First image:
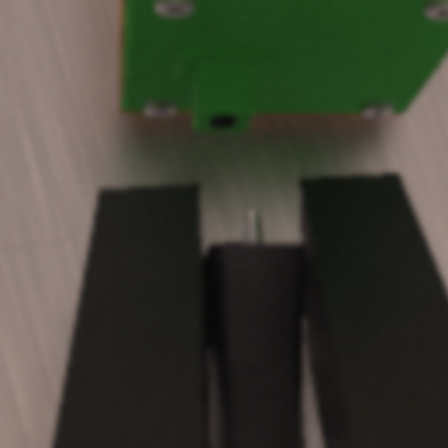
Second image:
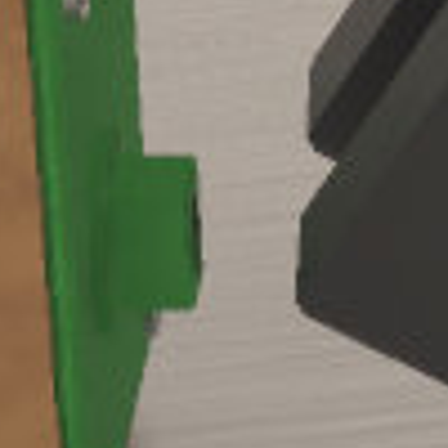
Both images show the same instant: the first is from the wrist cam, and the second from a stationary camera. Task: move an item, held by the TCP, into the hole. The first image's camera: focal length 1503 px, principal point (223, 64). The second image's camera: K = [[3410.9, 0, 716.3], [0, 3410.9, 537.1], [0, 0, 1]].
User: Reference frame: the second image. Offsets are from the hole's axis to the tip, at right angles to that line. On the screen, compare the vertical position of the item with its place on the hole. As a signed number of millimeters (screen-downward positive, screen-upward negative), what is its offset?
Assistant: -1.4 mm
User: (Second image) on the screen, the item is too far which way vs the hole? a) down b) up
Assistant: b
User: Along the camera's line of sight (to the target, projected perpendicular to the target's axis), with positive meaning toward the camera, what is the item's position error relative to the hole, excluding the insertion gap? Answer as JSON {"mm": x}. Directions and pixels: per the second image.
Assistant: {"mm": -3.2}
